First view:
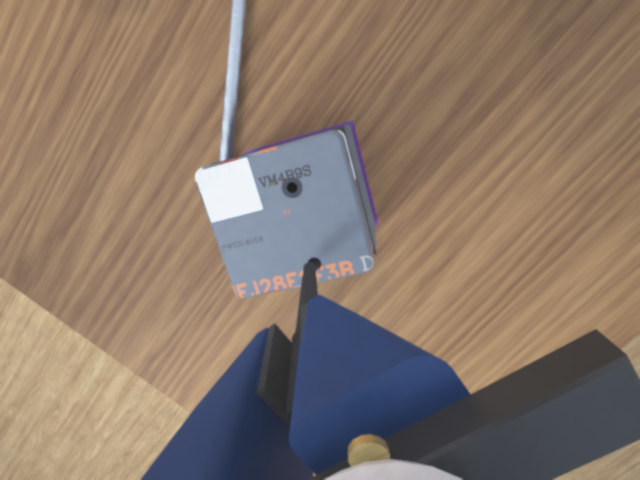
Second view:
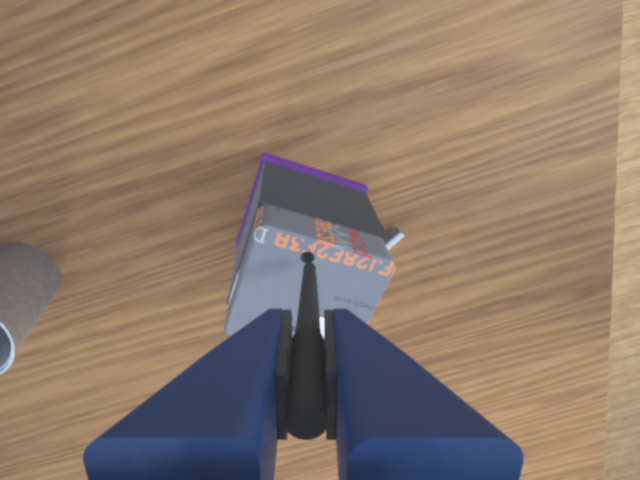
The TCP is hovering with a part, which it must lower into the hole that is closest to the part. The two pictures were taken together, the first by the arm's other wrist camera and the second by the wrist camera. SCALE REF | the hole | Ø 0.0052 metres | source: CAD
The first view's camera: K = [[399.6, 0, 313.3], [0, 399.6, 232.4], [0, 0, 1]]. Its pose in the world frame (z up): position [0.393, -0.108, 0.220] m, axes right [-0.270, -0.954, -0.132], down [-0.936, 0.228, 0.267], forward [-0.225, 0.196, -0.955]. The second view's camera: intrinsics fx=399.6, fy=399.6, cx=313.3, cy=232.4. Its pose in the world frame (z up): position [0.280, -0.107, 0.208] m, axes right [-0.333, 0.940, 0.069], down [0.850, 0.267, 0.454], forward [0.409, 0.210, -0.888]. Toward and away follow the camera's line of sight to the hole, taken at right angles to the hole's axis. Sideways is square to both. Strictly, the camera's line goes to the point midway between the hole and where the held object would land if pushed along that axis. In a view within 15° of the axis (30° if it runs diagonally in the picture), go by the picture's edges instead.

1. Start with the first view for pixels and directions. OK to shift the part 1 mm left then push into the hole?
No. That move goes the wrong way. Swing the part's back end 8 degrees left, pivoting on its tip. Move the part 1 mm right. Then push it straight in.
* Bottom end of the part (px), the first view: [309, 267]
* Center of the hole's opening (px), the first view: [314, 264]
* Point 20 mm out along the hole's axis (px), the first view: [306, 285]
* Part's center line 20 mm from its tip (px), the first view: [308, 294]
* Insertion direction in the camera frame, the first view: [0.13, -0.27, 0.95]
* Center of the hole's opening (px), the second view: [307, 257]
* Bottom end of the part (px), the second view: [309, 268]
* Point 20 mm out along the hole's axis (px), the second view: [310, 289]
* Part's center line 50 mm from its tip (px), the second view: [307, 355]
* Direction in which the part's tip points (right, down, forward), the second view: [0.00, -0.33, 0.94]
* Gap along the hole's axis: 5 mm
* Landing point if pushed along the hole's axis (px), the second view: [308, 260]
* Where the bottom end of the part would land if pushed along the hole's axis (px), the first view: [311, 262]
